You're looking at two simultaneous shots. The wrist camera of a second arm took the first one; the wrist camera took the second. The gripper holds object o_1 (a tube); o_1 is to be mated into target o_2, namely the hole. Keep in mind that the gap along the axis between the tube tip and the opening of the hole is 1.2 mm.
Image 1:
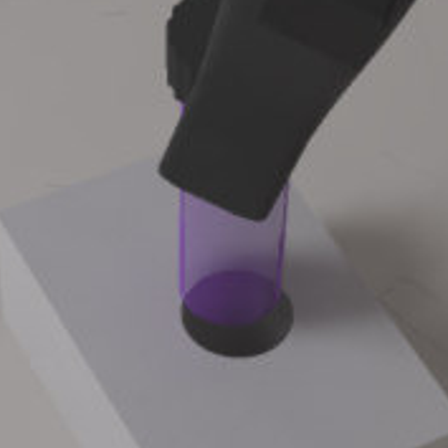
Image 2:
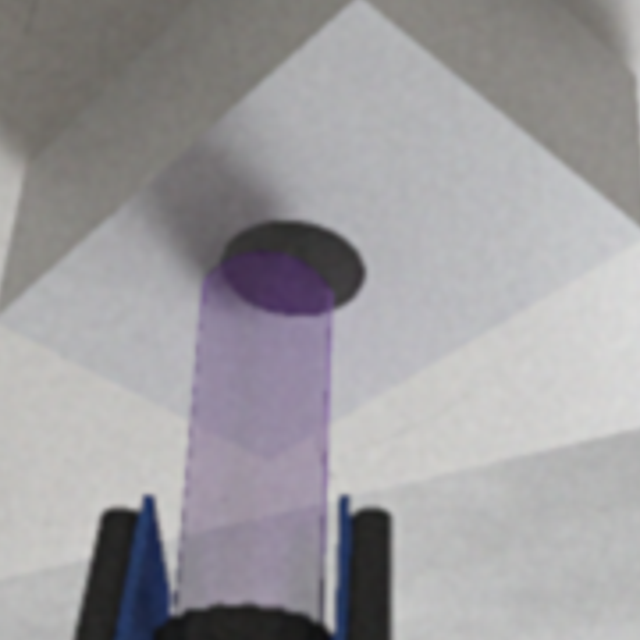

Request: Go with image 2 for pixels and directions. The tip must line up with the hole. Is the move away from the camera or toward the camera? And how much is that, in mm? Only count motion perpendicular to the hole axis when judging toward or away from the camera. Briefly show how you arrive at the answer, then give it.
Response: Image 2: tip at [267, 291], hole at [293, 270]
Image 1: tip at [229, 288], hole at [237, 313]
Let g be the gap along the axis, d the offset away from image 2's camera, and s the offset to the right in image 2
s ≈ -2.6 mm
In image 2 it looks 2.5 mm out along the axis: 0.76 g + 0.65 d + 0.01 s = 2.5
In image 1 it looks -1.2 mm across the axis (right is positive): -0.92 d - 0.39 s = -1.2
Solving: g = 1.3 mm, d = 2.4 mm
=> Toward, 2.4 mm
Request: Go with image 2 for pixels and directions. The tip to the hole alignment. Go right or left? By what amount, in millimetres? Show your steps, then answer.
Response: Tip at [267, 291], hole at [293, 270]
Gap along the axis ≈ 1.2 mm
Pushed straight in, it lands at [268, 282]
Its miss has a component of 24.1 px left
Scale that way ≈ 9.24 px/mm
Offset = 24.1 / 9.24 = 2.6 mm
=> Right, 2.6 mm
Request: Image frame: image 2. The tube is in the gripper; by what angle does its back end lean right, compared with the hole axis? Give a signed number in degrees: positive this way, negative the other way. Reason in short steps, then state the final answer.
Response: Tip at [267, 291]
30 mm back along its center line: [254, 530]
If it were straight, that would be at [245, 530]
The difference has a component of 8.8 px right
At about 10.22 px/mm, that's 8.8 / 10.22 = 0.9 mm
Its back end leans asin(0.9 / 30) = 2° that way, so its tip points left
=> 2
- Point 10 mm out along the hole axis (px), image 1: [240, 266]
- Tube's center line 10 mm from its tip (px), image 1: [231, 242]
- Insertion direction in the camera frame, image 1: [-0.05, 0.60, 0.80]
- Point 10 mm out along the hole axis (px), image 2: [287, 345]
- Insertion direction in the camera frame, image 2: [0.03, -0.88, 0.47]
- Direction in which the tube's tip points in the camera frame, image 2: [0.00, -0.88, 0.47]
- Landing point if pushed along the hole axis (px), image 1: [229, 294]
